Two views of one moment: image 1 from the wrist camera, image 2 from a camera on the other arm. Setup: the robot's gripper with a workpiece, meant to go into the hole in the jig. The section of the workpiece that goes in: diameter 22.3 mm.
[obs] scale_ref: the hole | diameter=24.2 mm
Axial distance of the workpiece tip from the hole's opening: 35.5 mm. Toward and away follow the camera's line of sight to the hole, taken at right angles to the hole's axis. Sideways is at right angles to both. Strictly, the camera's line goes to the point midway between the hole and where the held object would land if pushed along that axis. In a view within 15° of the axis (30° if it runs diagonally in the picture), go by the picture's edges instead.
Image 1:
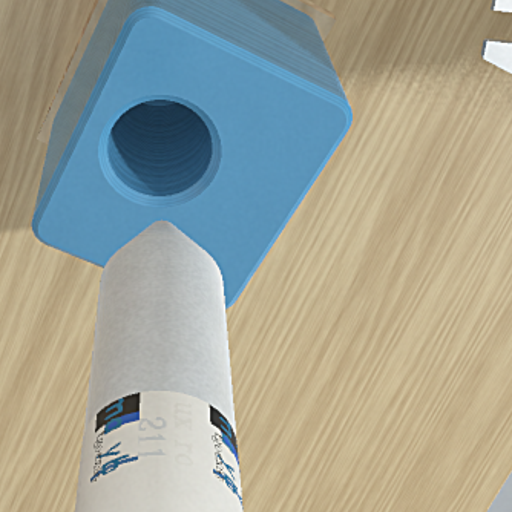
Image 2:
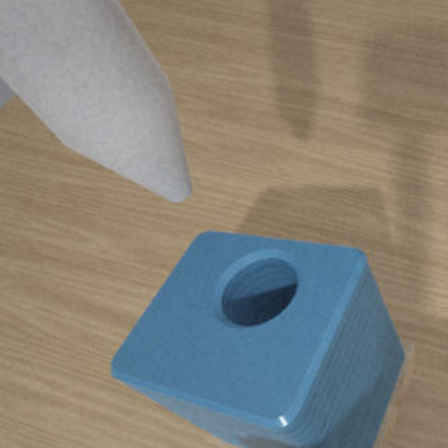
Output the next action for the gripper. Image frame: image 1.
It's lined up and straight, so guide it straight in.
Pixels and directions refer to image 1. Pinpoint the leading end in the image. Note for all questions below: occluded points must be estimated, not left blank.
(162, 232)
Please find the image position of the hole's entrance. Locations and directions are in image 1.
(159, 153)
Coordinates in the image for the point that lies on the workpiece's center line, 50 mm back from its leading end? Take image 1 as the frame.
(160, 396)
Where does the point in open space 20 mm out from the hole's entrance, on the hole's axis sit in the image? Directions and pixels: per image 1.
(160, 195)
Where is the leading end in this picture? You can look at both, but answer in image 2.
(181, 193)
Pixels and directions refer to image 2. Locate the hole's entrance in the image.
(255, 286)
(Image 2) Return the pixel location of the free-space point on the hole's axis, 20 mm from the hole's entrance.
(218, 239)
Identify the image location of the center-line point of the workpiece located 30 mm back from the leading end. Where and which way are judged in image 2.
(74, 55)
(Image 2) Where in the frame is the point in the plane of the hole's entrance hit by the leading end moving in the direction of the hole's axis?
(255, 287)
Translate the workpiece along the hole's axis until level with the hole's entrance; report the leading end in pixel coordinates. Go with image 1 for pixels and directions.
(161, 153)
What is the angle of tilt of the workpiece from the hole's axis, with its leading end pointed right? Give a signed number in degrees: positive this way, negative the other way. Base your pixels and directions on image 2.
0
